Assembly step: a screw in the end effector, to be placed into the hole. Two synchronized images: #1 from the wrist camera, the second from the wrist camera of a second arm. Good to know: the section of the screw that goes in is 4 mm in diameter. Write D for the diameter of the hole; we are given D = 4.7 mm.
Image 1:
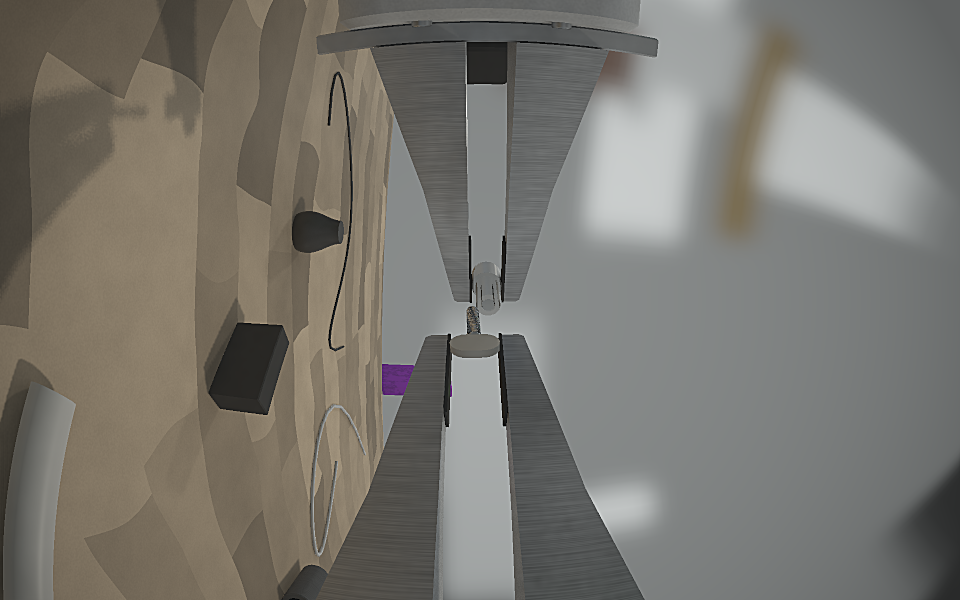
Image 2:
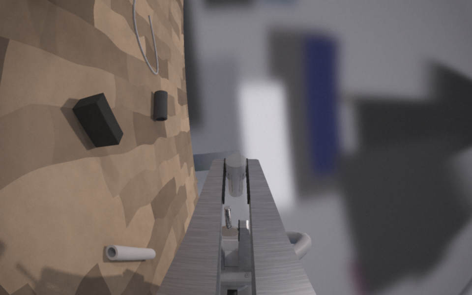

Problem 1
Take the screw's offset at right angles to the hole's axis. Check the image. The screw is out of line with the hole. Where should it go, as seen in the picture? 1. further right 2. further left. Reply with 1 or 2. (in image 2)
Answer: 1
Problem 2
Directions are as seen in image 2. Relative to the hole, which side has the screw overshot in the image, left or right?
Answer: Left
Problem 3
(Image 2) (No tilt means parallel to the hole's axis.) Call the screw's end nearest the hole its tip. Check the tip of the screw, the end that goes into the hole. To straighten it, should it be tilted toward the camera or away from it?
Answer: Toward the camera
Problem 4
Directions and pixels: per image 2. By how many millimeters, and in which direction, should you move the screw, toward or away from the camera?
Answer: 3.6 mm away from the camera
